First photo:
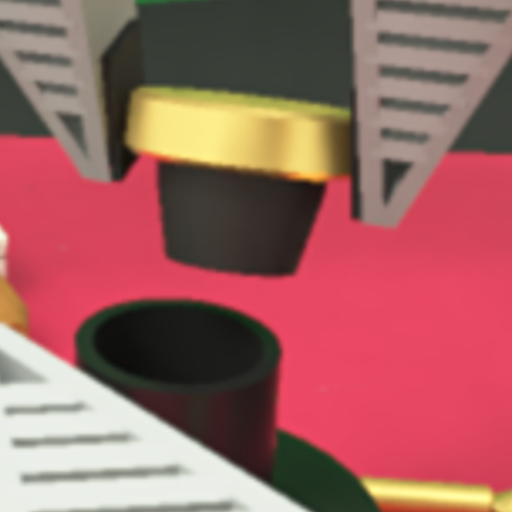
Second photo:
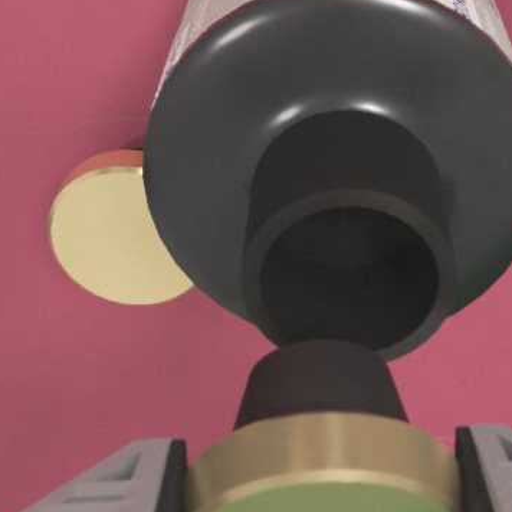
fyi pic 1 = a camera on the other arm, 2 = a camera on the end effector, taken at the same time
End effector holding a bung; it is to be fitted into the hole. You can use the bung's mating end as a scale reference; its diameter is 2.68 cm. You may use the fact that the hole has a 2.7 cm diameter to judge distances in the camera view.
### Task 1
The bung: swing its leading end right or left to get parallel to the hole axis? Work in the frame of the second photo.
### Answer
right
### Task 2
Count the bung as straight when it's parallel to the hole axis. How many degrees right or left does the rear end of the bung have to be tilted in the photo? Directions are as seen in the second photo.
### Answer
2° left.
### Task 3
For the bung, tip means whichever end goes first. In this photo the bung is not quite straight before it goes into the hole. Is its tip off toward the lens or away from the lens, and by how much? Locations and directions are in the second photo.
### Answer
Toward the lens, 16°
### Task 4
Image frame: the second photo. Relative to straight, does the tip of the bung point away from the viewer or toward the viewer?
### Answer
toward
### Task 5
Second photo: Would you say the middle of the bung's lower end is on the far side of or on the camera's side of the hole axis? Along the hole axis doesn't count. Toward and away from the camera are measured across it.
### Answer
far side
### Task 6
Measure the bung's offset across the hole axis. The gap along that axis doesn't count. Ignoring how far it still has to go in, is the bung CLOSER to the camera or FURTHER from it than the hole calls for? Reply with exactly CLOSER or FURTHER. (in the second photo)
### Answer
FURTHER
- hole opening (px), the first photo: (177, 342)
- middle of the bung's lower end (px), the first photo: (230, 263)
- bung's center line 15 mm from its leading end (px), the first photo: (241, 170)
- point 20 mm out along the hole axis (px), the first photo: (184, 226)
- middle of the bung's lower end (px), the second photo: (320, 381)
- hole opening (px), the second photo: (349, 284)
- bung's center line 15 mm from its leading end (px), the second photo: (323, 472)
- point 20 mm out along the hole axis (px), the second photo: (352, 368)
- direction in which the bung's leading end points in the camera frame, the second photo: [-0.08, -0.78, 0.62]
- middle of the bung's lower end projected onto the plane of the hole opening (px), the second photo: (320, 338)
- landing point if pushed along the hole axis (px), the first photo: (226, 323)
